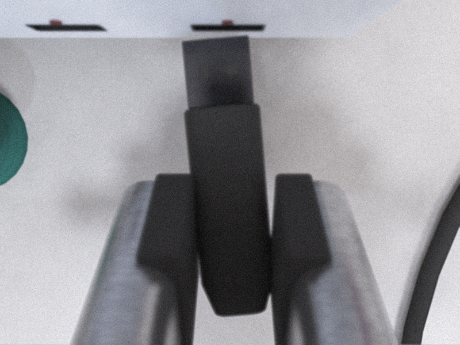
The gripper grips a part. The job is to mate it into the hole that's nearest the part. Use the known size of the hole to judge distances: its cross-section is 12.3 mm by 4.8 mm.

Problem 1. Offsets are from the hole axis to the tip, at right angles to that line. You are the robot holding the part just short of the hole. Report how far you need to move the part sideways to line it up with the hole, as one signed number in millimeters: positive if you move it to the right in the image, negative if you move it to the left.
+2 mm
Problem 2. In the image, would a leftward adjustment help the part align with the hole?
No
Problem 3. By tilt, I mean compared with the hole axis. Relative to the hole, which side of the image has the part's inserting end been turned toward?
Left
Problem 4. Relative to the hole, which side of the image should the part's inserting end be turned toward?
Right
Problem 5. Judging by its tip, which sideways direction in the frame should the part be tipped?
Right
